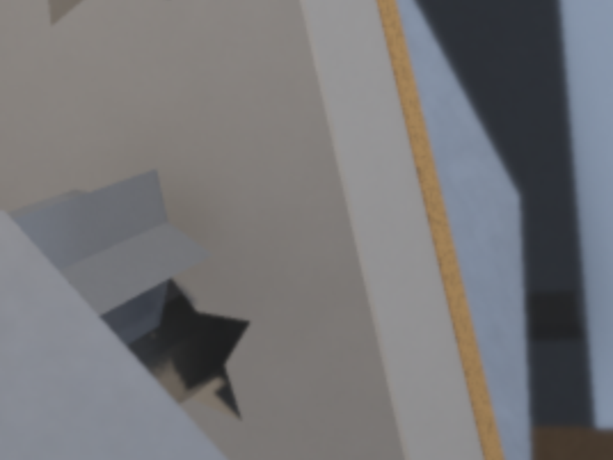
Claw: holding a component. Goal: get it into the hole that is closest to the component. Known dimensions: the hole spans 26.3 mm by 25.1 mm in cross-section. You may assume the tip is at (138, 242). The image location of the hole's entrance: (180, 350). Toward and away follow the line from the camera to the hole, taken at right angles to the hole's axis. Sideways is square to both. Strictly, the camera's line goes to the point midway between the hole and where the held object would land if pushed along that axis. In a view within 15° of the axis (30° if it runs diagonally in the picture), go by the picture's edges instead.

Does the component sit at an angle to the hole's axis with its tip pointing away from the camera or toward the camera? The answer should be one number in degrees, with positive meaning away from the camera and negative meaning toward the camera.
0
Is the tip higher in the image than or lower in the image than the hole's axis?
Higher
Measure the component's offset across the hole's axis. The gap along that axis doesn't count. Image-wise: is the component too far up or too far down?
Too far up
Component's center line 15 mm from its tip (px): (91, 263)
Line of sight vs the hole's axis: 31 degrees
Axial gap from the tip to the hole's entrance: 6.5 mm
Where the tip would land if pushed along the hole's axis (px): (156, 233)
